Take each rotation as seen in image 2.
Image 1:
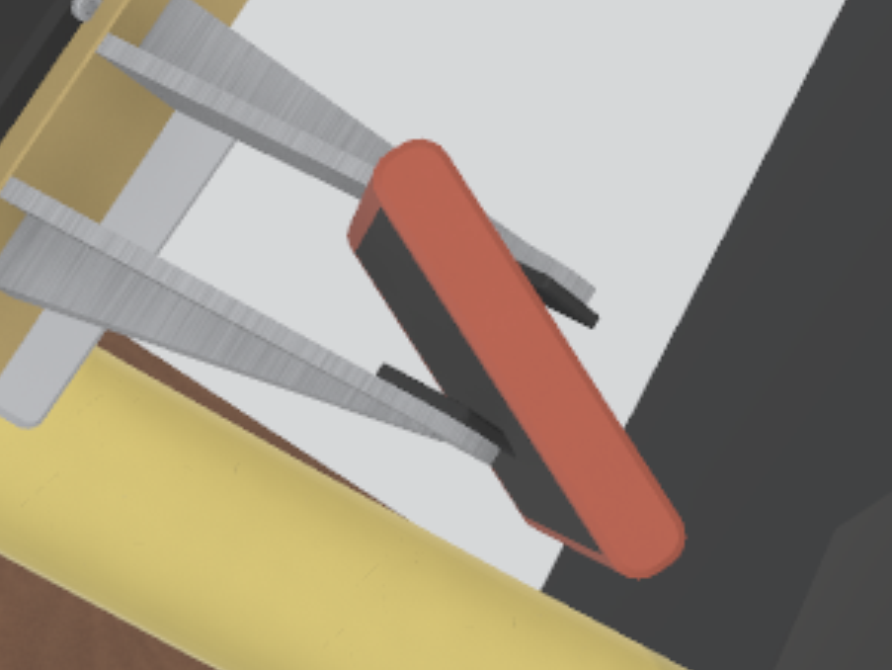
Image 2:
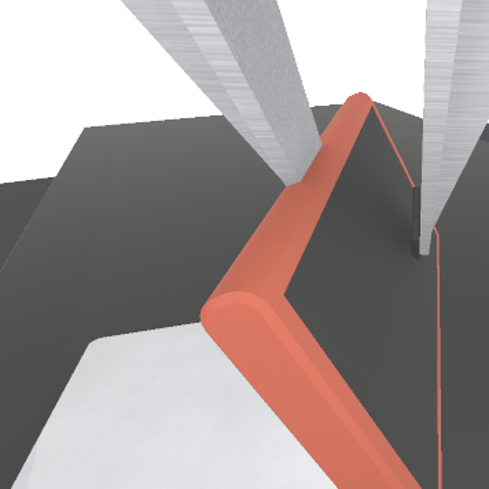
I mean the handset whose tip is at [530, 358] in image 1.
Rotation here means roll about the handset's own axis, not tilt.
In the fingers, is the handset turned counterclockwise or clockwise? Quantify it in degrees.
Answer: 26 degrees counterclockwise

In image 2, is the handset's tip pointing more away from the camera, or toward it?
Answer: Away
